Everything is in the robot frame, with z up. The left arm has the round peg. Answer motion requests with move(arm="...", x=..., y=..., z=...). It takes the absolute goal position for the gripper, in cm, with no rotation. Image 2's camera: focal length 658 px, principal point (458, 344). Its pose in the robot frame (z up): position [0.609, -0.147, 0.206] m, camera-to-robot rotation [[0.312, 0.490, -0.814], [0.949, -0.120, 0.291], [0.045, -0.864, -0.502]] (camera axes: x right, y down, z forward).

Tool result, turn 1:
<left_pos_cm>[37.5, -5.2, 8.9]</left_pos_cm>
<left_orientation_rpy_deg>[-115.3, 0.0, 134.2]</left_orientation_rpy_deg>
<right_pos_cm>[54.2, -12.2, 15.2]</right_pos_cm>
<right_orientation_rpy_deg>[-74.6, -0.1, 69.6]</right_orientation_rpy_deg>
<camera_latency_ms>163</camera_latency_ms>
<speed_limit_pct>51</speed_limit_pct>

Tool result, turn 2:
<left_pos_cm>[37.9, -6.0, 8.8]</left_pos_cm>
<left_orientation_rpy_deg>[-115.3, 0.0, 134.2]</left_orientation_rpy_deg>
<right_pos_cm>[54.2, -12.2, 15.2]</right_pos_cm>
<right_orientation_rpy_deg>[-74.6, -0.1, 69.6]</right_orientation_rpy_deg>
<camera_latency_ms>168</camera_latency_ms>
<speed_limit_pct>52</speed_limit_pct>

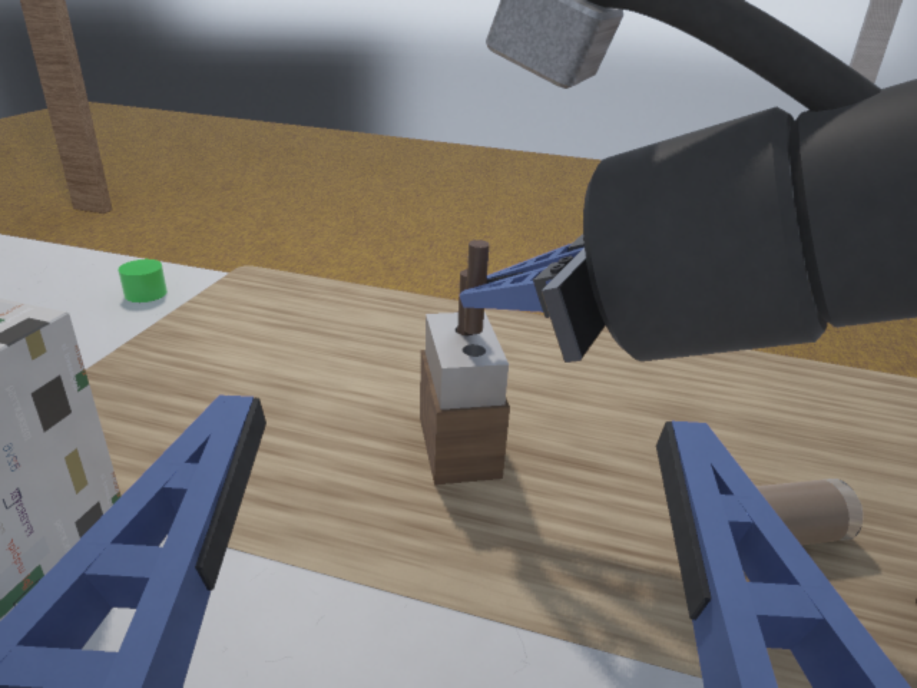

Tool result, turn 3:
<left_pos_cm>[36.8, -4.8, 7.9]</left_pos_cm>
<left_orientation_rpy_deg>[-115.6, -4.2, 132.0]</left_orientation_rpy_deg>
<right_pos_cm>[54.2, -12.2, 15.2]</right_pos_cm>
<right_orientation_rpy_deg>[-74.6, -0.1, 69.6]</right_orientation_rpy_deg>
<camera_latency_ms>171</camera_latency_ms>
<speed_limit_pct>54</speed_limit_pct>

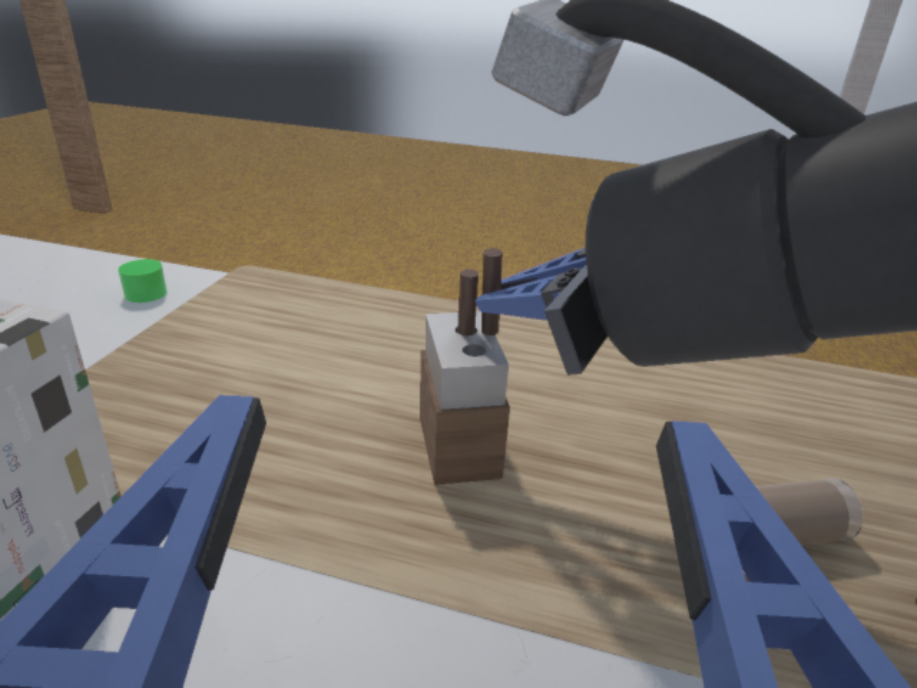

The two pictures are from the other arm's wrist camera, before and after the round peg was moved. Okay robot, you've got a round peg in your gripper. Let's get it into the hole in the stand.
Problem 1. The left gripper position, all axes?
[36.8, -4.8, 7.9]
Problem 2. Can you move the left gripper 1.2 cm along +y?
move(arm="left", x=36.8, y=-3.6, z=7.9)
